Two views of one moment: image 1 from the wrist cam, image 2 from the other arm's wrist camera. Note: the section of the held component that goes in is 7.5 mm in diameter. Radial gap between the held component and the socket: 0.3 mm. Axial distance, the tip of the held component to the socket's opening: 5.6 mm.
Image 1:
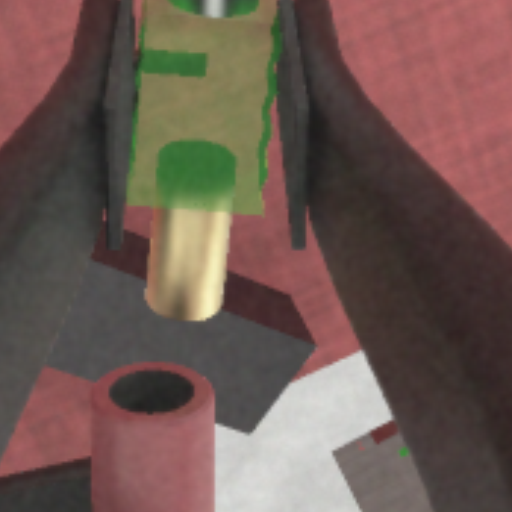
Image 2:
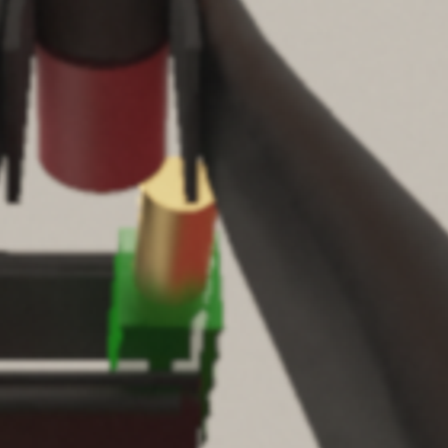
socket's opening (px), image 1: (151, 391)
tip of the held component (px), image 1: (183, 301)
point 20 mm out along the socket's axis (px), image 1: (149, 196)
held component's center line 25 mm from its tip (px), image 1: (206, 66)
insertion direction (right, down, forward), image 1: [-0.01, 0.95, 0.32]
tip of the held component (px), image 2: (181, 182)
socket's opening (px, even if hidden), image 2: (102, 155)
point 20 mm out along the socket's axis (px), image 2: (102, 319)
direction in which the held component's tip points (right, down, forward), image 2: [0.06, -0.78, -0.62]
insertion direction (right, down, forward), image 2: [0.00, -0.83, -0.55]
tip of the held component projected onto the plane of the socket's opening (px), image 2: (183, 135)
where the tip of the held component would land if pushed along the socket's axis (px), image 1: (184, 352)
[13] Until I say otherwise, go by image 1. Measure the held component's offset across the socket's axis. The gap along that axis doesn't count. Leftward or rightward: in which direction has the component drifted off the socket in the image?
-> Rightward
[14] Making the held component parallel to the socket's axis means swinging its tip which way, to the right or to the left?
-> right
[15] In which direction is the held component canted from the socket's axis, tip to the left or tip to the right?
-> left
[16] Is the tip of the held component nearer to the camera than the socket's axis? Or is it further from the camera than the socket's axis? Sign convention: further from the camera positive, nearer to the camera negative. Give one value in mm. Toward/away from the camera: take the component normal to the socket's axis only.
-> +7.3
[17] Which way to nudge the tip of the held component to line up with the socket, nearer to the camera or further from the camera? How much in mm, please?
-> nearer, 7.3 mm
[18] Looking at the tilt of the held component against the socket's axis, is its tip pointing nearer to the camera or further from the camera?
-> further
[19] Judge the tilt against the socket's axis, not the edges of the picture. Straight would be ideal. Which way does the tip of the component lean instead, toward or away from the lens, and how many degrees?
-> Away from the lens, 4°
